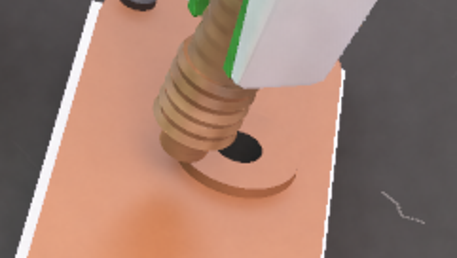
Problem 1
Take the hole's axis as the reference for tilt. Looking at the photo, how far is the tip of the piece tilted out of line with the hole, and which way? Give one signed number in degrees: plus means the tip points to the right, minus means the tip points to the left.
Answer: -7°
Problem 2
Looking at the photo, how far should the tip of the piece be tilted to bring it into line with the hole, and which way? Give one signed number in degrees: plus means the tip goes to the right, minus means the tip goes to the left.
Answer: 7°
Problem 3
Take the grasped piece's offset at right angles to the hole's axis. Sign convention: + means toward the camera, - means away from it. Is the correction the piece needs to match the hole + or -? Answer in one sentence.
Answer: The correction is -.
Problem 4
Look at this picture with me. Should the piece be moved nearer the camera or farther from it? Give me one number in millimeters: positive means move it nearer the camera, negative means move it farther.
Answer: -10 mm
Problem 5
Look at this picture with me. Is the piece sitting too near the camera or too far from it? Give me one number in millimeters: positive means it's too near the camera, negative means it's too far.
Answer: +10 mm
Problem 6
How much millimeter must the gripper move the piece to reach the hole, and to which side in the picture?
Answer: 8 mm to the right
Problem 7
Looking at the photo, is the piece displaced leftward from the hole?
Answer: Yes
